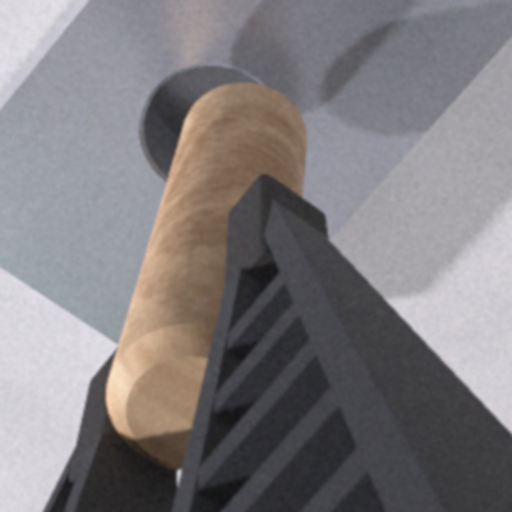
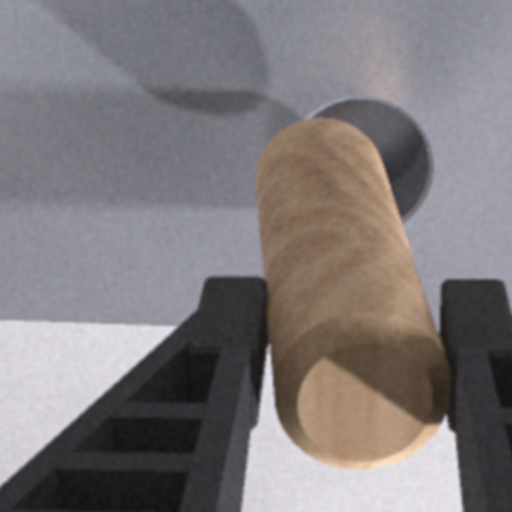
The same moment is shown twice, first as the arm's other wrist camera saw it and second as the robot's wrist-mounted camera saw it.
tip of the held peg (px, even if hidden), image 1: (246, 133)
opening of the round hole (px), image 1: (211, 130)
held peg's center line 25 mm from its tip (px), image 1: (228, 229)
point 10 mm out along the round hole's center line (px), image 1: (209, 160)
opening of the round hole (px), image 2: (359, 168)
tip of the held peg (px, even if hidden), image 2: (318, 173)
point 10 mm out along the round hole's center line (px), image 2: (359, 193)
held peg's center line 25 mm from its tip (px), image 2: (334, 254)
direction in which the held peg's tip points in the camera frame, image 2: [-0.04, -0.39, 0.92]
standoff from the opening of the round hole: 8.1 mm
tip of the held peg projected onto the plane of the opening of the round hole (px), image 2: (319, 153)
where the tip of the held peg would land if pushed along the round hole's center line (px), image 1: (246, 110)
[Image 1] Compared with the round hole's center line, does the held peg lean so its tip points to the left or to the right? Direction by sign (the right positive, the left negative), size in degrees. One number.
5
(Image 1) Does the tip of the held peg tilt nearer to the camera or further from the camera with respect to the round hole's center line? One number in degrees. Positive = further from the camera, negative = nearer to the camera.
-4
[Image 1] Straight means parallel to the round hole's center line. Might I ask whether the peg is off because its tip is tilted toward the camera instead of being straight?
Yes
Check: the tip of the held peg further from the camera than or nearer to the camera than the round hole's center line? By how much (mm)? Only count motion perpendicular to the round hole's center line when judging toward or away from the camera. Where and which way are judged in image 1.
nearer, 3.0 mm
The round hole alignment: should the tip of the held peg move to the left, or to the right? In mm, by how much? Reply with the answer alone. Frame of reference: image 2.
right, 5.1 mm
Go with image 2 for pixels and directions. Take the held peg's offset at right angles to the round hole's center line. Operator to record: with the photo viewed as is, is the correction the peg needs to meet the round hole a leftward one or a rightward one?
Rightward
